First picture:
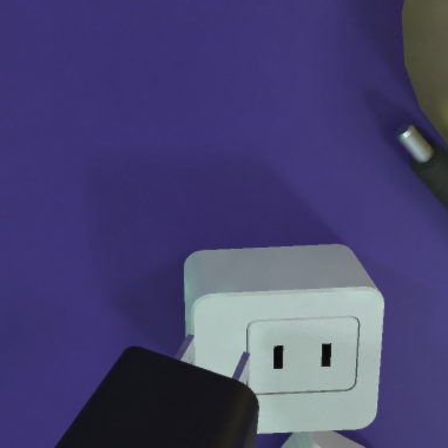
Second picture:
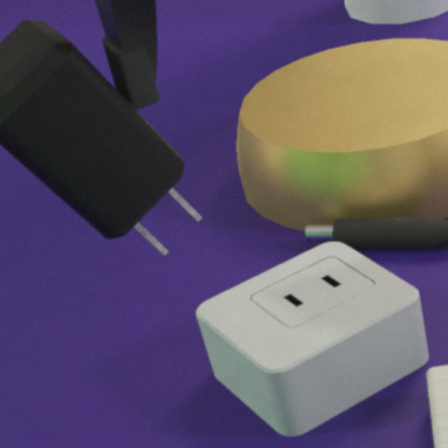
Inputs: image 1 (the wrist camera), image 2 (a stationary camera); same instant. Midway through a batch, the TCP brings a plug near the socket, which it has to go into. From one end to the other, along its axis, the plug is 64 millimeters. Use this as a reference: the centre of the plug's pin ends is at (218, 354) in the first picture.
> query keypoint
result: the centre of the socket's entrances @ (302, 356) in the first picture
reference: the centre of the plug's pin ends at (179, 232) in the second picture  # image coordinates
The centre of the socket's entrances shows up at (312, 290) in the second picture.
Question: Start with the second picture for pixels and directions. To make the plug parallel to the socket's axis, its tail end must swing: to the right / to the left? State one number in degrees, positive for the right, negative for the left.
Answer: 24

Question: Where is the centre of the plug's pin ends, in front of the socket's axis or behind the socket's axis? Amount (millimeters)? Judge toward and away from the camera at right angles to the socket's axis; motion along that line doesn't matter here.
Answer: behind, 9 mm

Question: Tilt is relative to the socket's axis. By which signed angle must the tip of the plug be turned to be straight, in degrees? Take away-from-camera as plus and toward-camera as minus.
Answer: -11°

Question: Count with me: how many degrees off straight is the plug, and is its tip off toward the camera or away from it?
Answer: 11 degrees, away from the camera.

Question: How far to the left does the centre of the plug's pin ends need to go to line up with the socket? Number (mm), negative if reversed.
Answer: -31

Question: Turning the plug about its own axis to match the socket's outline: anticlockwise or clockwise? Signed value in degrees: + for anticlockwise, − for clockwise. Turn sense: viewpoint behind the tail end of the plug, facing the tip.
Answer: 4

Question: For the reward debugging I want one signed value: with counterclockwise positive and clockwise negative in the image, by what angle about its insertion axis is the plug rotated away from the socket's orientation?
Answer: -4°
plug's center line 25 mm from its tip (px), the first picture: (176, 438)
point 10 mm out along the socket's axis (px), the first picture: (313, 383)
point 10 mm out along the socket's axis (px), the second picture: (305, 260)
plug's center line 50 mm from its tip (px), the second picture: (48, 106)
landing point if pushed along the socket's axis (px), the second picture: (200, 301)
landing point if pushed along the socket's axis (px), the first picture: (206, 294)

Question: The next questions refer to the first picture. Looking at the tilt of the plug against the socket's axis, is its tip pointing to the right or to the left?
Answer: right

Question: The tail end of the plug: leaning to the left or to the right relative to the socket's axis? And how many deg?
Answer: left, 25 degrees
